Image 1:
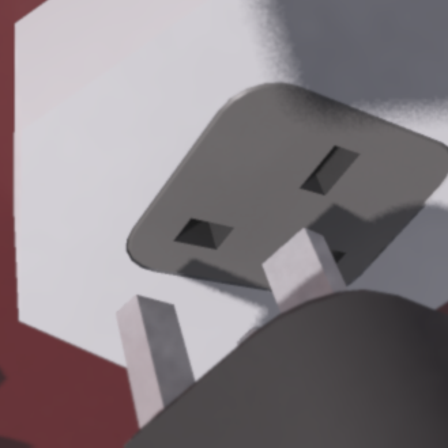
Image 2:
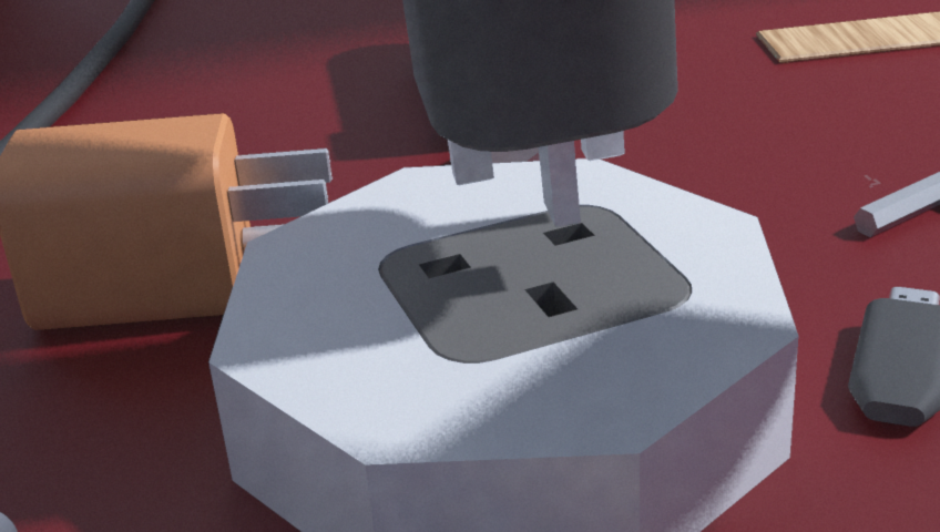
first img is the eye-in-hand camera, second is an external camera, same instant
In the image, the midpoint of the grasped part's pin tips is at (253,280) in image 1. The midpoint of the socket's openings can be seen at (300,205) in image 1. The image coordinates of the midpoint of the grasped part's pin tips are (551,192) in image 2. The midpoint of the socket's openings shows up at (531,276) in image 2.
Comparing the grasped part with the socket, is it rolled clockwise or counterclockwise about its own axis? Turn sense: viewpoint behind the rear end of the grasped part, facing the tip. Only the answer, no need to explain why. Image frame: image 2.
Clockwise
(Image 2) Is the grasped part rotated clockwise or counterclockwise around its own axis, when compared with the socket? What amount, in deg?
Clockwise, 12°
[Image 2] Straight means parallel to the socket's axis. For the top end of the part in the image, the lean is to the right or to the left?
left
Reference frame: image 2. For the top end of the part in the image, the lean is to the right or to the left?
left
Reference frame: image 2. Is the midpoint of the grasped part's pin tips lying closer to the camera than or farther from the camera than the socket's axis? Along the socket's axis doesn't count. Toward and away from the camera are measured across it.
Farther
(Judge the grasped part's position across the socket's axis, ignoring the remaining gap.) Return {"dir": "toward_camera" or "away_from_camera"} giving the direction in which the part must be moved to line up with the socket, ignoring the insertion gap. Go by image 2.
{"dir": "toward_camera"}
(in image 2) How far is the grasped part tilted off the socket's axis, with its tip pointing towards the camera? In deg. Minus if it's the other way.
-1
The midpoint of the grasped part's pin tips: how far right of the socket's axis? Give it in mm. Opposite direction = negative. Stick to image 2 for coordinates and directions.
4
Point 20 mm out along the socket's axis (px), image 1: (344,314)
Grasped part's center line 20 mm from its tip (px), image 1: (301,410)
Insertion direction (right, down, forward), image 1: [-0.36, -0.64, 0.68]
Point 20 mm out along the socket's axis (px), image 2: (525,162)
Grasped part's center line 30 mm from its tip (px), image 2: (534,15)
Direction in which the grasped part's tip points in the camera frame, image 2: [0.11, 0.84, 0.53]
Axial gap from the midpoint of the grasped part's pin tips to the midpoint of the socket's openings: 10 mm
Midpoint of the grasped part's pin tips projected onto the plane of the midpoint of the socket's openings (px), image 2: (553,246)
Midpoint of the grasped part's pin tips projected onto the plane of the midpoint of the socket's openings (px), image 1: (236,227)
